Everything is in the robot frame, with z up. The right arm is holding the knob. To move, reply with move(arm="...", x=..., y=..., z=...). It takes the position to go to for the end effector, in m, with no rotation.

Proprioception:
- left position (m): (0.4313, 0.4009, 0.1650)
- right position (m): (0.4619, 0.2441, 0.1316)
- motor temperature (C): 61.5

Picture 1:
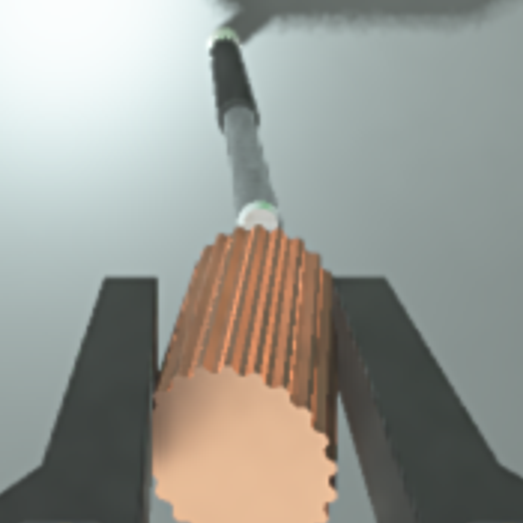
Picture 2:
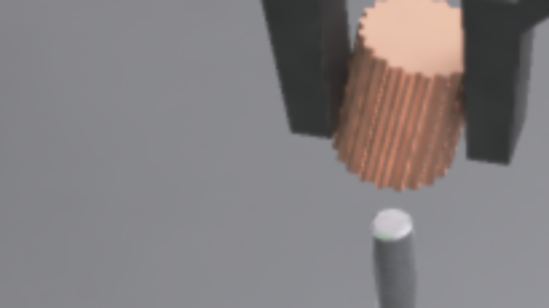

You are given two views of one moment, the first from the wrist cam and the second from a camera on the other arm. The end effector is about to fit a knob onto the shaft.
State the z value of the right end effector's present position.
0.1316 m
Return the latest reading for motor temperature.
61.5 C
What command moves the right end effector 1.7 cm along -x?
move(arm="right", x=0.4449, y=0.2441, z=0.1316)
